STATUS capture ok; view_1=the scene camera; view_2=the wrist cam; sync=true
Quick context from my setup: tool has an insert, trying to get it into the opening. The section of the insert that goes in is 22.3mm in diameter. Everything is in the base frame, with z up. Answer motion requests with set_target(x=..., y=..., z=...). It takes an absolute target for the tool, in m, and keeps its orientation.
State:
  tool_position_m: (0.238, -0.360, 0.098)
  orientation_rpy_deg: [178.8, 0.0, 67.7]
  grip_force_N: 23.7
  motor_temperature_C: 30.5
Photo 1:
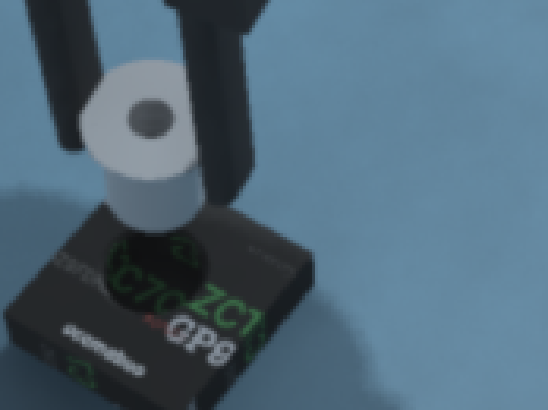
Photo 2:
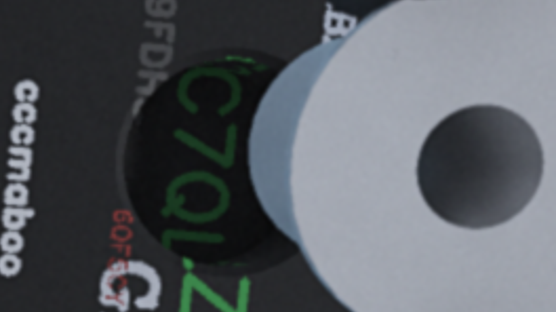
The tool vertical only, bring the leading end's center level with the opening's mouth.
set_target(x=0.238, y=-0.360, z=0.074)
